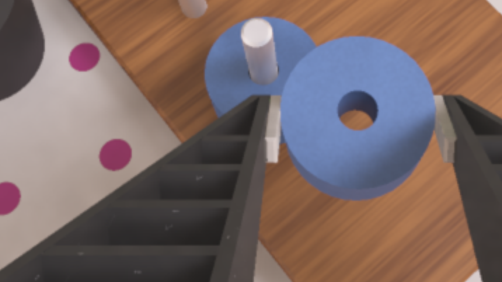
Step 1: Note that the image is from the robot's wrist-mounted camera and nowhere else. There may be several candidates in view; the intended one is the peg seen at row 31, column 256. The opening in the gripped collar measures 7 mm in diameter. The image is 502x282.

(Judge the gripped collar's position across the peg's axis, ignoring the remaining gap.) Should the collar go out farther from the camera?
Yes

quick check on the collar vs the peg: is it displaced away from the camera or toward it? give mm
toward the camera, 22.6 mm

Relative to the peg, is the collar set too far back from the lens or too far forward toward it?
Too far forward toward the lens, 22.6 mm.

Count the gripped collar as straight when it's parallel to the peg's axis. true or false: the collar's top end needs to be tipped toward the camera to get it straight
false

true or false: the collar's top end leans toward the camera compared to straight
true

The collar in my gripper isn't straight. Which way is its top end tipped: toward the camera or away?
Toward the camera.

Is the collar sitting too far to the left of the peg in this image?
No

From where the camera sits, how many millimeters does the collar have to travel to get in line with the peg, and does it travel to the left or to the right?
17.9 mm, to the left
